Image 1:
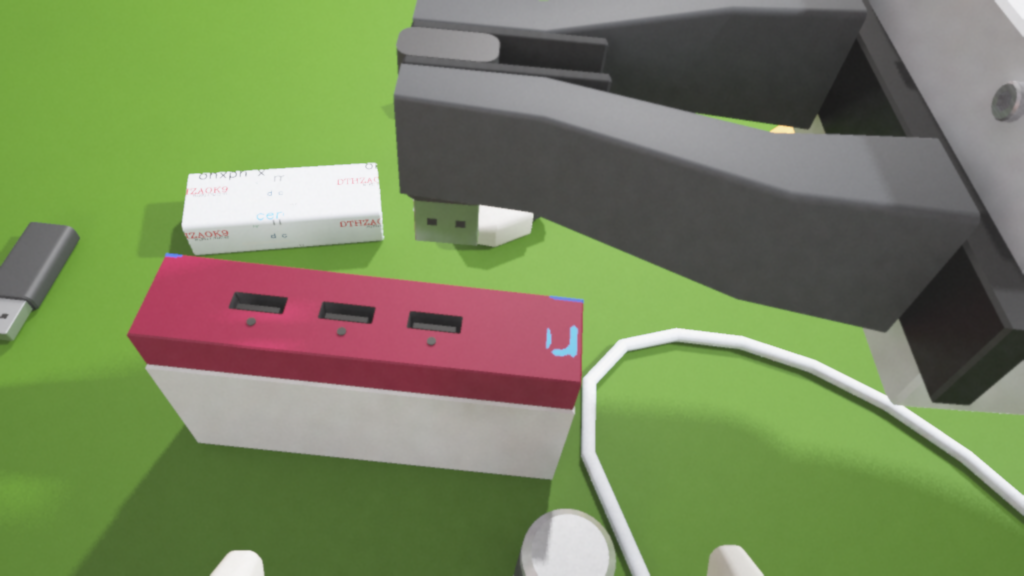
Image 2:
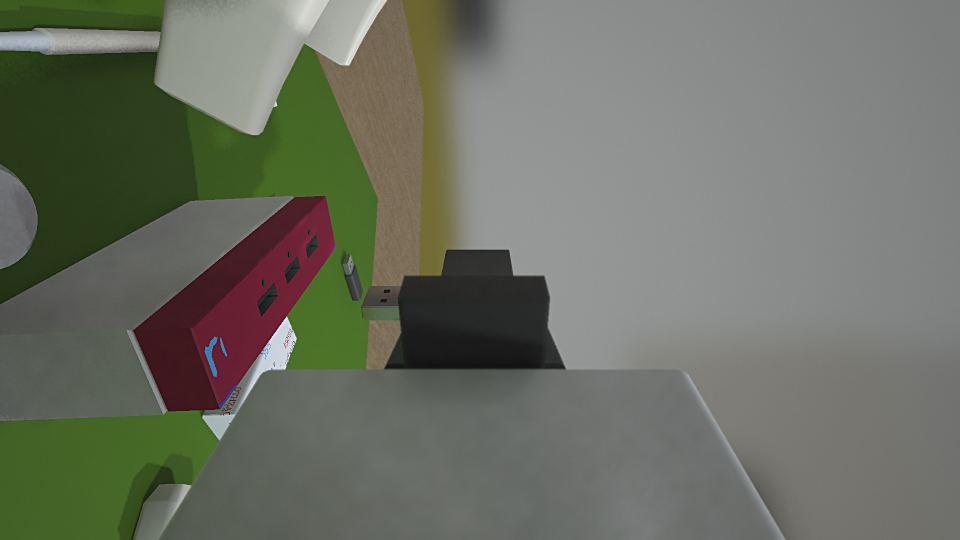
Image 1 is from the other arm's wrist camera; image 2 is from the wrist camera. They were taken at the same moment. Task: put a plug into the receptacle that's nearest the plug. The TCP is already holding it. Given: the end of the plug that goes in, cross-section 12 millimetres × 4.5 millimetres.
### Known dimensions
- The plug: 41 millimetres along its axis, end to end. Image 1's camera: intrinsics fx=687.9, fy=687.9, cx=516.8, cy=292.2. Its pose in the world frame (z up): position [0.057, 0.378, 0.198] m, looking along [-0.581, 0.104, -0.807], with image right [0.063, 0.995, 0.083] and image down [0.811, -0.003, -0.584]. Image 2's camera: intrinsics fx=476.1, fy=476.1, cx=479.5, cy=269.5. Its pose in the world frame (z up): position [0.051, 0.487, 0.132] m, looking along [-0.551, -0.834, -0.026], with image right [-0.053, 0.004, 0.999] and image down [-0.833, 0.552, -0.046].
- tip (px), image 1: (447, 235)
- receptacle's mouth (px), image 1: (434, 322)
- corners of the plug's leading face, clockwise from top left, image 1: (417, 224), (478, 229), (477, 246), (414, 241)
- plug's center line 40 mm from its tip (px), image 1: (448, 50)
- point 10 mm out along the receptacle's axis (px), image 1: (434, 296)
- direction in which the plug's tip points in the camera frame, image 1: [-0.08, 0.63, 0.78]
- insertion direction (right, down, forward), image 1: [-0.08, 0.58, 0.81]
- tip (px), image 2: (366, 302)
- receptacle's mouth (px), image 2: (268, 299)
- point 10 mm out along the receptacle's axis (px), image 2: (301, 297)
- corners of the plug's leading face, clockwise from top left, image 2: (369, 285), (371, 298), (362, 320), (360, 307)
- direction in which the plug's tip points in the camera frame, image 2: [-1.00, 0.00, 0.00]
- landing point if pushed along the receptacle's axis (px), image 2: (265, 307)
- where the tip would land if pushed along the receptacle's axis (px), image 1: (447, 319)
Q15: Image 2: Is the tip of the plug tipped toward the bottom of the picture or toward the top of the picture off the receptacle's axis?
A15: up
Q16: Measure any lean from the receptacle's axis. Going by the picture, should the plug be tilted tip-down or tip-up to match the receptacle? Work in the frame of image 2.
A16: tip-down
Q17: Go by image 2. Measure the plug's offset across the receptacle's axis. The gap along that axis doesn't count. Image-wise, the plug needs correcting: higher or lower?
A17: Higher
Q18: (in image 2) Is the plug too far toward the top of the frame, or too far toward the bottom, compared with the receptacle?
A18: Too far toward the bottom
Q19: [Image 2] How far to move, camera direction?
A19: 1.7 mm away from the camera.
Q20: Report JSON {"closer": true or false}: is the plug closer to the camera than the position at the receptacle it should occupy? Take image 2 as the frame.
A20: {"closer": true}
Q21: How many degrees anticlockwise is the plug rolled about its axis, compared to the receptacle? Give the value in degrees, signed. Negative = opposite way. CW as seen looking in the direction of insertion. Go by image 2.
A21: +2
